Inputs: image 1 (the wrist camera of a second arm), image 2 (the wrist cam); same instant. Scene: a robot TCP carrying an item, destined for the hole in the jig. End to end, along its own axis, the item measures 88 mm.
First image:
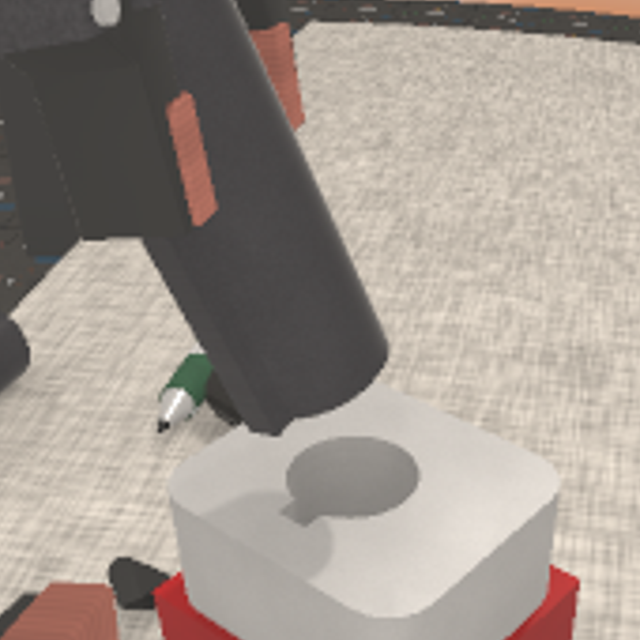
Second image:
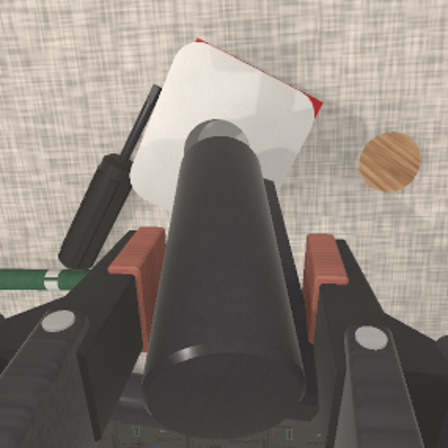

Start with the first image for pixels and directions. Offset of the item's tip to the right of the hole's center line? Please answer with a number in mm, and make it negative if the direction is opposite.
-5
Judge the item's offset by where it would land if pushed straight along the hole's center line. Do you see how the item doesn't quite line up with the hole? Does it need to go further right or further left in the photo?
It needs to go further right.
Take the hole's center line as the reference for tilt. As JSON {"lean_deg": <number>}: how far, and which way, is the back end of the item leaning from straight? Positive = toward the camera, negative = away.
{"lean_deg": 1.8}
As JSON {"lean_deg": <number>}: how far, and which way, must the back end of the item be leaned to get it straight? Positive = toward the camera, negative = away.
{"lean_deg": -1.8}
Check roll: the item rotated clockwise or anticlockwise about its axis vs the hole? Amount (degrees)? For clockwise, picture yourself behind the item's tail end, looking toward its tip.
Anticlockwise, 4.2°
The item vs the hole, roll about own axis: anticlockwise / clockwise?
Anticlockwise
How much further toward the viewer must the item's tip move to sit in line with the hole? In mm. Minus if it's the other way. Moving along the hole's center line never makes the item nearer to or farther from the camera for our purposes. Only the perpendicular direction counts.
-4
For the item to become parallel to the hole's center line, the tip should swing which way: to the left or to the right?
Left
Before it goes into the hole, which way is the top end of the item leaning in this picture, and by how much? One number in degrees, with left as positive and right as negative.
19.9°
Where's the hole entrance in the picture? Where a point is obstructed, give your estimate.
(352, 475)
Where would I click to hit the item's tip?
(323, 374)
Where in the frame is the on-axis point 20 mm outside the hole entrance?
(349, 400)
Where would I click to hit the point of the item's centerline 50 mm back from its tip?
(218, 165)
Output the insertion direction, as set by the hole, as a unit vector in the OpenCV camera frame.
[-0.02, 0.73, 0.68]
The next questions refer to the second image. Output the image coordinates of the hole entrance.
(217, 154)
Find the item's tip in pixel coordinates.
(220, 172)
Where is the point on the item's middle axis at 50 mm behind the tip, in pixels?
(222, 261)
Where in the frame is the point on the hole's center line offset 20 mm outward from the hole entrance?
(209, 159)
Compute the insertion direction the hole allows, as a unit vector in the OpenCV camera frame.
[0.07, -0.27, 0.96]
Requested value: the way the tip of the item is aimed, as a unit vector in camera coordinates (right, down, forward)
[-0.07, -0.56, 0.82]
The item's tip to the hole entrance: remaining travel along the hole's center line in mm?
30 mm
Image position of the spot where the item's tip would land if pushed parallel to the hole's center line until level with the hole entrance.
(229, 162)
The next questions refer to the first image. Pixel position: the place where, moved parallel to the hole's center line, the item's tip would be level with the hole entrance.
(329, 488)
